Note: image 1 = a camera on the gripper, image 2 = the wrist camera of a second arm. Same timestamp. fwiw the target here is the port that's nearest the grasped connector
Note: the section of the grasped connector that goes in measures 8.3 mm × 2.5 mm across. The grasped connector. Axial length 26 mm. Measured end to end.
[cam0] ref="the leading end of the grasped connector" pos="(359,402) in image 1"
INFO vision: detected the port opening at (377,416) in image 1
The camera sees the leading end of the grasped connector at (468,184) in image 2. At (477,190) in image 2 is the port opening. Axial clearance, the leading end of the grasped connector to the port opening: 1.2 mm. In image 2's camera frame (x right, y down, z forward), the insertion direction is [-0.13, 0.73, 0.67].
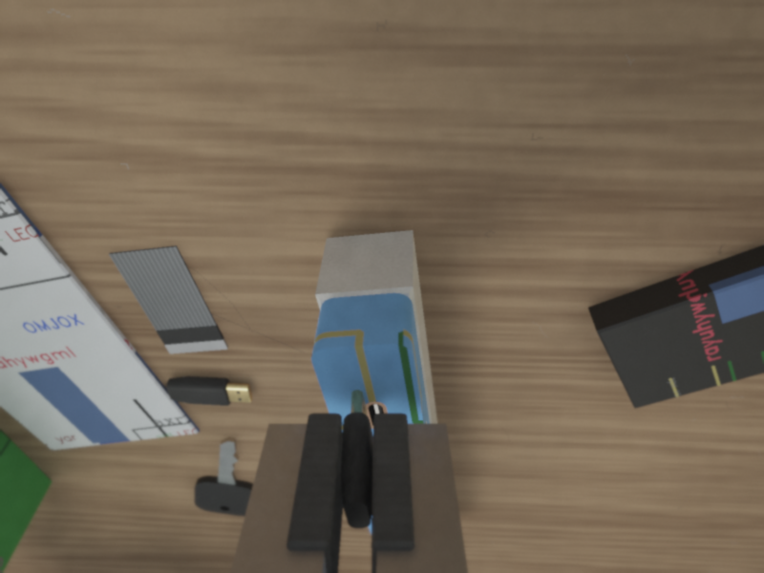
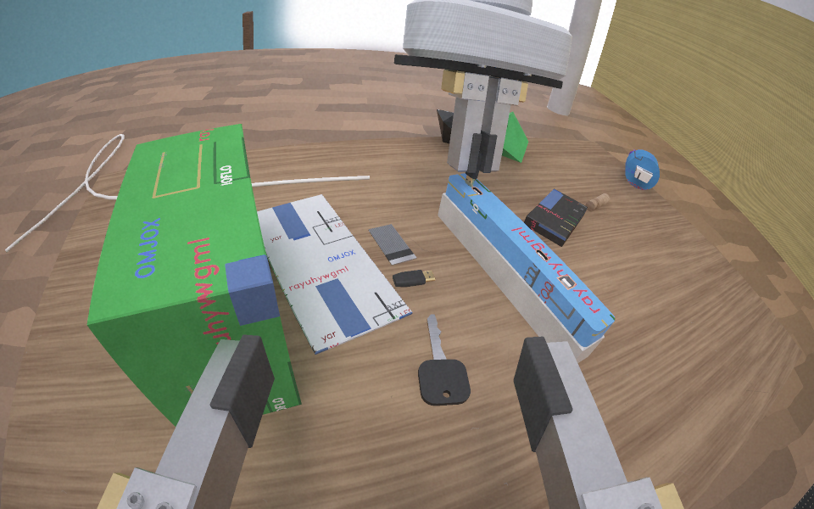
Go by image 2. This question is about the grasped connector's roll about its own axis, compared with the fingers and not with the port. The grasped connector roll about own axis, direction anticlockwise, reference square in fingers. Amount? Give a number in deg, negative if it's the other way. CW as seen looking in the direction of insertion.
7
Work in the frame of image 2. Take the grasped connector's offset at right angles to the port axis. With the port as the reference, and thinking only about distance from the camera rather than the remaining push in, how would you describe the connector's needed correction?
Closer to the camera
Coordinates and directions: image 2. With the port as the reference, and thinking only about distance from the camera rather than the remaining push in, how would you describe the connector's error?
Further from the camera than the target
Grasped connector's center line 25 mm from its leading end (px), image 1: (357,511)
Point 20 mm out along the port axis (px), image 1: (372,502)
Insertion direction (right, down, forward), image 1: [0.04, -0.66, 0.75]
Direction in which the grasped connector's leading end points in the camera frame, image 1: [-0.02, -0.59, 0.81]
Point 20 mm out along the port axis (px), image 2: (484,166)
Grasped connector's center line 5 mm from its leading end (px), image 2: (470,178)
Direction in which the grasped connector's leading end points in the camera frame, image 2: [-0.15, 0.79, 0.59]
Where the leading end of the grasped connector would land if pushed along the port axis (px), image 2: (468,186)
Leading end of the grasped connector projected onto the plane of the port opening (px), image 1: (359,397)
